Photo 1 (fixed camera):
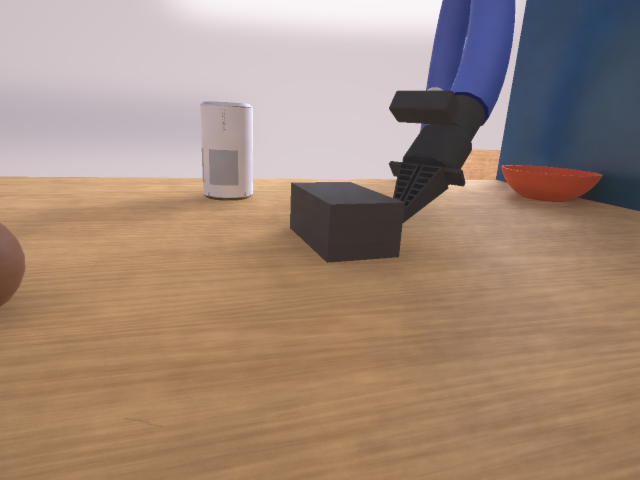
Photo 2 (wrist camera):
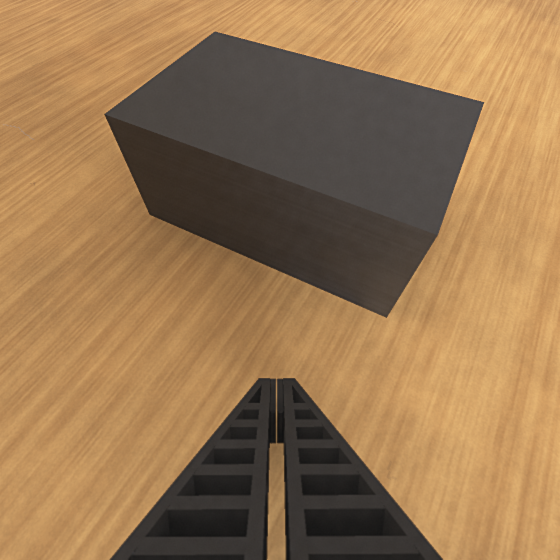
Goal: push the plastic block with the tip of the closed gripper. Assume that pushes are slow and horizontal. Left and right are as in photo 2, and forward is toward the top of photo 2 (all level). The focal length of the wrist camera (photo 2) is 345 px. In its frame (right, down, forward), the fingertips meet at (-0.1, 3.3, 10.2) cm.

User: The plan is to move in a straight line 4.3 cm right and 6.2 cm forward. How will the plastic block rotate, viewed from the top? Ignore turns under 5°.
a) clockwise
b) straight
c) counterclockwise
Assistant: c

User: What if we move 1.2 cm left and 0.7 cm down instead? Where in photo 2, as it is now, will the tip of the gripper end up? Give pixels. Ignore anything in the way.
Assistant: (238, 398)

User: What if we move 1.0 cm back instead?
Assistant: (276, 429)
